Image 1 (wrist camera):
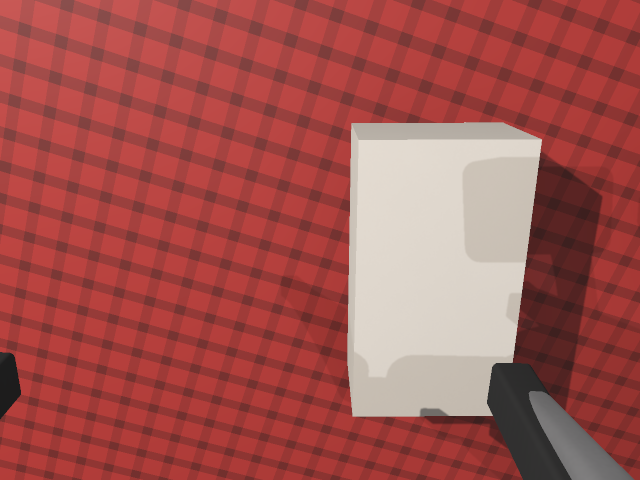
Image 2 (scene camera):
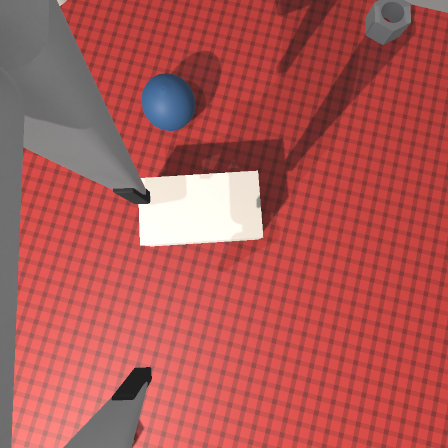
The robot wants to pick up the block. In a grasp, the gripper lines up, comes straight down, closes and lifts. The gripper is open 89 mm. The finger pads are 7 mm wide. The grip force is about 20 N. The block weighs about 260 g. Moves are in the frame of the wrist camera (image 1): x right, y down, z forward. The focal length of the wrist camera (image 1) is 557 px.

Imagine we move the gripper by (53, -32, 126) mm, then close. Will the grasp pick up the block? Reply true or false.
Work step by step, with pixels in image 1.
Open fingertips: (311, 224) and (524, 229)
Their height above the table: 11 mm
Way in: clear.
The fingers overlap it by 31 mm from their tips.
Width at the pads: 62 mm
Once gripped, the pads press on it head-on.
Weight: about 260 g
Center of mass: (428, 268), 15 mm horizontally from the middle of where it's gripped
The pads can hold that.
Answer: true
